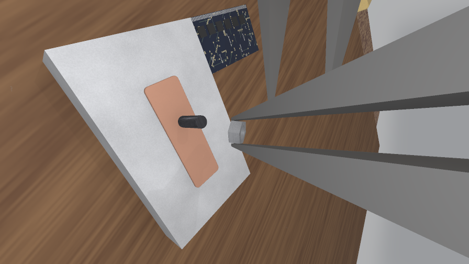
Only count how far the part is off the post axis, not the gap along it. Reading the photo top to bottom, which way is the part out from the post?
Toward the bottom

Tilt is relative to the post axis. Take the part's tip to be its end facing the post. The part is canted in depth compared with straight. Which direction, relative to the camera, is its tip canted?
Toward the camera

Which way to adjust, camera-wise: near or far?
Near.

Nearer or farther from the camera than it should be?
farther
